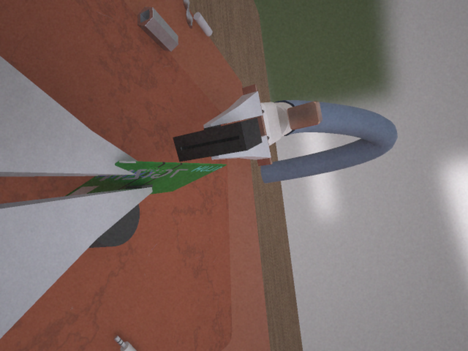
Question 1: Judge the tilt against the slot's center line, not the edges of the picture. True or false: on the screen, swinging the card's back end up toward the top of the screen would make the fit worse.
True

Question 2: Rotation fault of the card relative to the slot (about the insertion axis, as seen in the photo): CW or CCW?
CCW

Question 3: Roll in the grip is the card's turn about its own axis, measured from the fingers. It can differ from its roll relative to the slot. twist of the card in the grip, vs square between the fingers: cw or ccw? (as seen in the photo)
ccw

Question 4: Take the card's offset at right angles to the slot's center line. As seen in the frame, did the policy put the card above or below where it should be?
Below

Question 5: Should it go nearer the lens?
Yes
